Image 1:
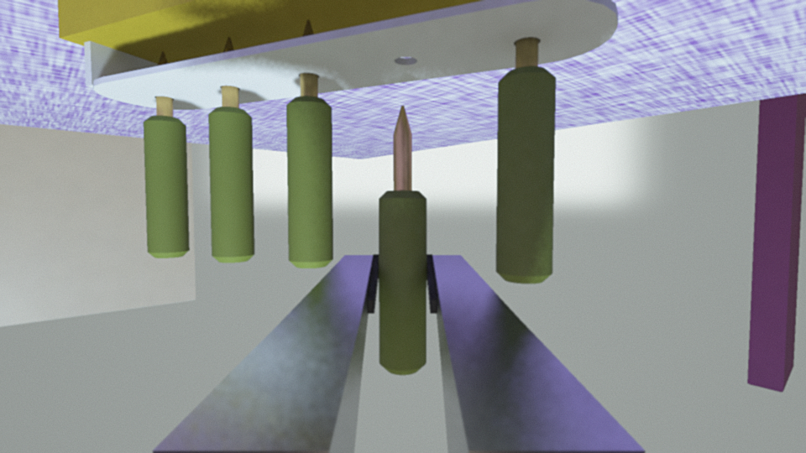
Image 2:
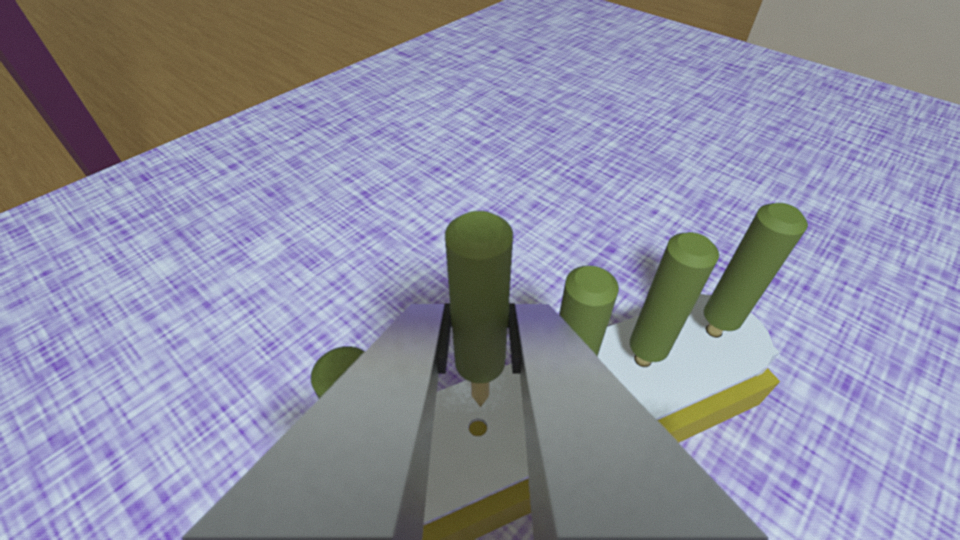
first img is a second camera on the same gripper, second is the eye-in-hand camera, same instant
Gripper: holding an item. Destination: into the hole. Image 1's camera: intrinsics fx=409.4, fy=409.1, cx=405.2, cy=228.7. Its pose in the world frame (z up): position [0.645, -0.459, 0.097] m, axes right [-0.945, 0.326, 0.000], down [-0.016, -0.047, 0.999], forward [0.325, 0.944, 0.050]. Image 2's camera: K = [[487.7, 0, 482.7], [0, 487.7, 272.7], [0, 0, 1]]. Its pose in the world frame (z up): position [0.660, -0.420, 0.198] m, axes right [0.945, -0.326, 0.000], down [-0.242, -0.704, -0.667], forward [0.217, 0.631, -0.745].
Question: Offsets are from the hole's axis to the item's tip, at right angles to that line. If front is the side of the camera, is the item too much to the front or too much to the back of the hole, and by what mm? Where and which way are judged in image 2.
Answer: Too much to the back, 2 mm.
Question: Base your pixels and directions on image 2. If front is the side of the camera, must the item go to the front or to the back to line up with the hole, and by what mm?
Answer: To the front, 2 mm.
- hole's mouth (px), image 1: (405, 61)
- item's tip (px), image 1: (402, 105)
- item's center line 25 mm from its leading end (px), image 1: (402, 203)
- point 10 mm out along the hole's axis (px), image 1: (405, 101)
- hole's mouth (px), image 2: (477, 427)
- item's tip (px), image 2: (480, 405)
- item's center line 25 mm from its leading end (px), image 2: (480, 358)
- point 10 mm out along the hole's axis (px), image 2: (477, 411)
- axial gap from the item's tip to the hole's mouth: 11 mm
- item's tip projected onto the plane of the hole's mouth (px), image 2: (480, 422)
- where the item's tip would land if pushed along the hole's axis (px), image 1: (402, 63)
